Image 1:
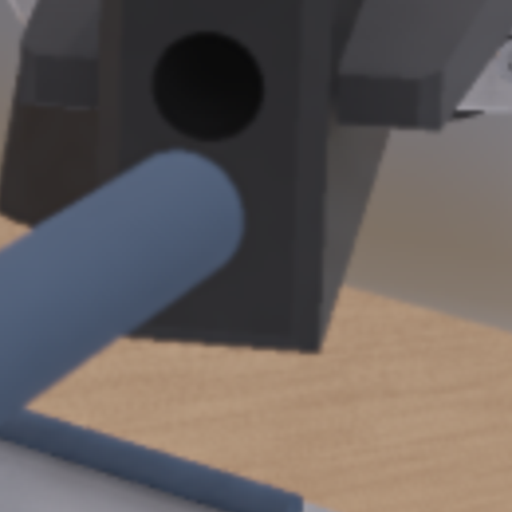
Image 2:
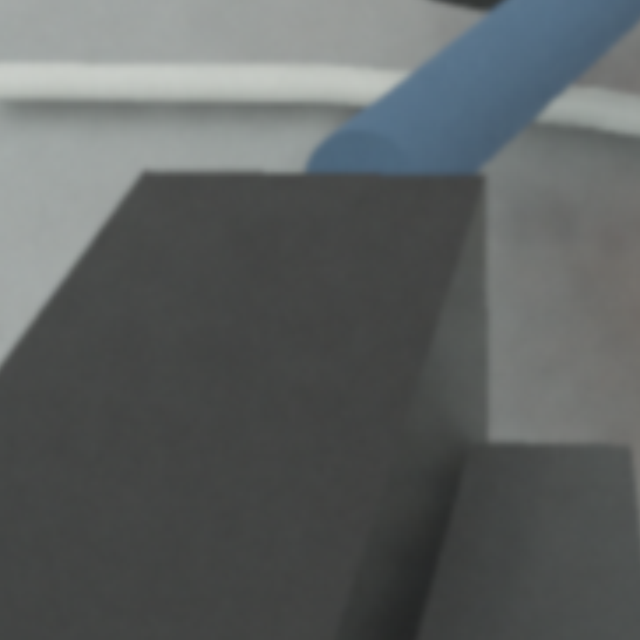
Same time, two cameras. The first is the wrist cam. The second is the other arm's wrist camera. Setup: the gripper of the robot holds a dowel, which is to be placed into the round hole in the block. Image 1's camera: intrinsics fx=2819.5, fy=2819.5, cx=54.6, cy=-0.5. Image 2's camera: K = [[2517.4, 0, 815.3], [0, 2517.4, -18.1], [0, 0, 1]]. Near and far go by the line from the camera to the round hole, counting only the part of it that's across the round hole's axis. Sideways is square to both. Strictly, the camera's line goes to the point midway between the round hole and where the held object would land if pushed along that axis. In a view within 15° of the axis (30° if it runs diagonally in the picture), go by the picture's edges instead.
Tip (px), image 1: (182, 214)
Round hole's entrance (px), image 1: (208, 86)
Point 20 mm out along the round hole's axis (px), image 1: (156, 176)
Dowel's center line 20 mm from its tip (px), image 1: (23, 318)
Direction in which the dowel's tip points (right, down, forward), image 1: [0.43, -0.19, 0.88]
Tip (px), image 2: (362, 190)
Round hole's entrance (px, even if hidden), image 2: (329, 358)
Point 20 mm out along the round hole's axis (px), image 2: (391, 210)
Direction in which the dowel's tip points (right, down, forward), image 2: [-0.22, 0.25, -0.94]
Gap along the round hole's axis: 25 mm
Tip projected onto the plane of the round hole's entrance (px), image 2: (279, 370)
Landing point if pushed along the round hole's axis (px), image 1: (243, 98)
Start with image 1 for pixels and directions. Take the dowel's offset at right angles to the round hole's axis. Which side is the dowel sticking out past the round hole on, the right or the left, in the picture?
right
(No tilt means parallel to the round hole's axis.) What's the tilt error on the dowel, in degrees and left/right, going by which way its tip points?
13° right
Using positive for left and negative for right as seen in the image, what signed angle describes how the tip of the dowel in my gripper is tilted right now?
-13°
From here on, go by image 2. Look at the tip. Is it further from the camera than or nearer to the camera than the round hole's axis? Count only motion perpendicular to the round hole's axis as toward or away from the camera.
Further
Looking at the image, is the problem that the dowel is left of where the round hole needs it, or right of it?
It's left of it.
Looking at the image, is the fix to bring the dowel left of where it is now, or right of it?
The fix is to bring it right.
